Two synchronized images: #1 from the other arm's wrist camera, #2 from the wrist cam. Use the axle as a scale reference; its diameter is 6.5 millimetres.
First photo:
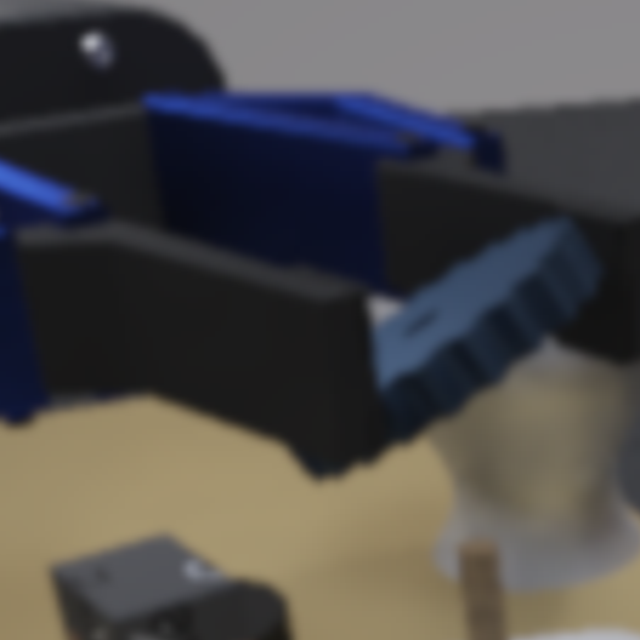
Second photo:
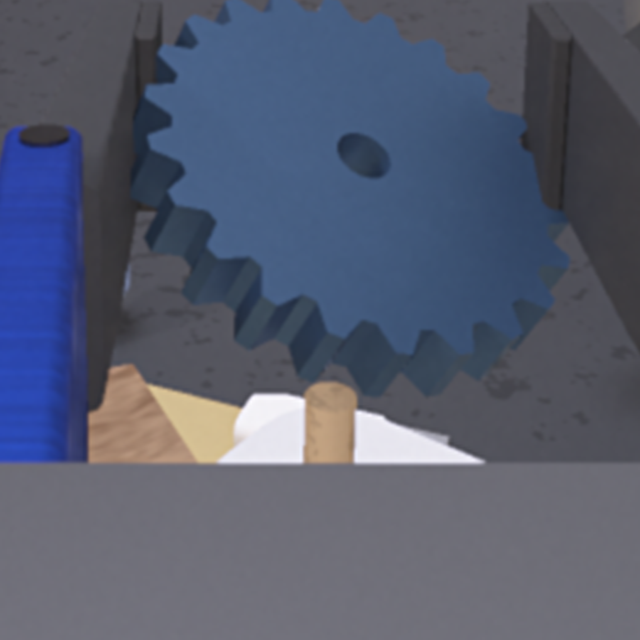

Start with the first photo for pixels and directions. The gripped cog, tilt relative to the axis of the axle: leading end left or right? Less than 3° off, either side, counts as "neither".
right
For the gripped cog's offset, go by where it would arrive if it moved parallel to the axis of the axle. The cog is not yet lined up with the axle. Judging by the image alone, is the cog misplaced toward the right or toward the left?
Toward the left
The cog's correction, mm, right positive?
1 mm
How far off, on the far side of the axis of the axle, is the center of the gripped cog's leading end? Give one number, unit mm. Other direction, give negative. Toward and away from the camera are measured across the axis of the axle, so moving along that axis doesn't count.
1
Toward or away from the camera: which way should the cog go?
Toward the camera
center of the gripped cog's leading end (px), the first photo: (453, 370)
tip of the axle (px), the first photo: (477, 546)
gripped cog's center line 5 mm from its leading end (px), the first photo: (433, 342)
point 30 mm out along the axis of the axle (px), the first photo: (457, 357)
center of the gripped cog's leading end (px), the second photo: (336, 199)
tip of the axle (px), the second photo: (330, 397)
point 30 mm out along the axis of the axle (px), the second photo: (335, 177)
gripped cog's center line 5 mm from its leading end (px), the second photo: (353, 172)
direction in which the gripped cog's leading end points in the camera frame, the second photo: [-0.35, 0.71, 0.60]
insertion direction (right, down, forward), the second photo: [0.00, 0.95, 0.30]
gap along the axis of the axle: 28 mm
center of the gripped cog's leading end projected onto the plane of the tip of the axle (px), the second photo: (331, 402)
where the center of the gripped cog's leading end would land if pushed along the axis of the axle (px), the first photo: (472, 545)
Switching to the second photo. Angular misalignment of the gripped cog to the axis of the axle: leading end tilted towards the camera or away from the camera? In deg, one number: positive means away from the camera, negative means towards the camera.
21
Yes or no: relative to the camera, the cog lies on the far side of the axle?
No
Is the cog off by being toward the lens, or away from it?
Toward the lens, 1 mm.
